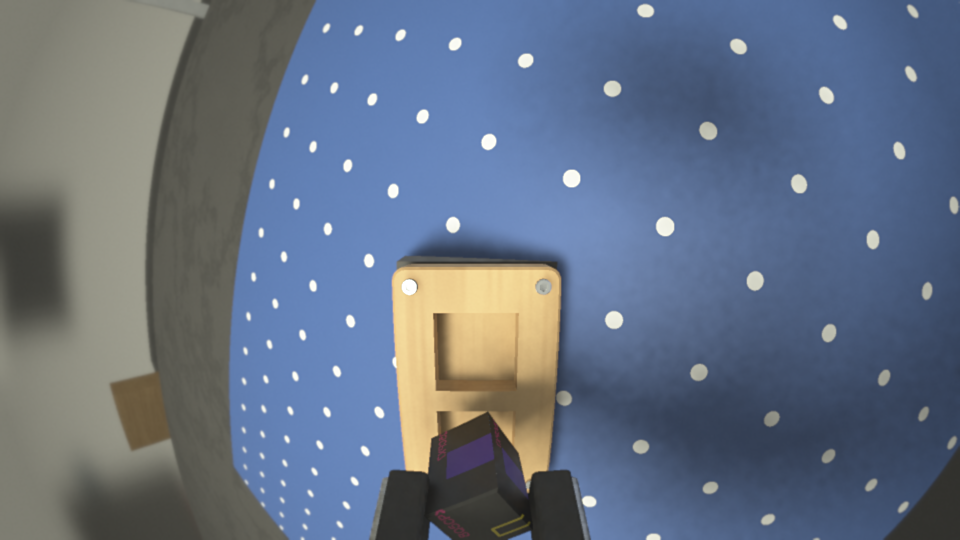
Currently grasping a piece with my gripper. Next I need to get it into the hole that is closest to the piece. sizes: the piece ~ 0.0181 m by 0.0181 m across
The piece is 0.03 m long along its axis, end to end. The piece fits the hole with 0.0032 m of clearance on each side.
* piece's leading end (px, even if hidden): x=475, y=445
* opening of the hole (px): x=476, y=443
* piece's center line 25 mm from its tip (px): x=480, y=510
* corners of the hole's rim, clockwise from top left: x=436, y=410, x=515, y=411, x=512, y=472, x=440, y=472
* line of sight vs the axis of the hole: 34°
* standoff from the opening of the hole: 12.0 mm
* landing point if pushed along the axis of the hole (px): x=476, y=424

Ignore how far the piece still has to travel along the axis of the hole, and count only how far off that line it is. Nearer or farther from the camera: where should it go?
farther

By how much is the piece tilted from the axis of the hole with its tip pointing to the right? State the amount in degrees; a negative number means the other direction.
-3

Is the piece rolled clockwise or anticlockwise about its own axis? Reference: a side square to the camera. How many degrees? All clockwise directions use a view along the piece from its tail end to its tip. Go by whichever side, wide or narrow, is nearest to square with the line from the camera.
anticlockwise, 28°

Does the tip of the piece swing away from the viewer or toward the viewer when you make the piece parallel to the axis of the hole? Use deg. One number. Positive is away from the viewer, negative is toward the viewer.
6

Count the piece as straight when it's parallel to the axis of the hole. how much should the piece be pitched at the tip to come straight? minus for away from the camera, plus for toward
-6°

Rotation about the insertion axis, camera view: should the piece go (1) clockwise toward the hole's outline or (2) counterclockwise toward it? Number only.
1

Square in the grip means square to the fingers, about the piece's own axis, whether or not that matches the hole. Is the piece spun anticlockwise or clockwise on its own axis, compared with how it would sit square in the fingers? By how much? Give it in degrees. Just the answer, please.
anticlockwise, 30°
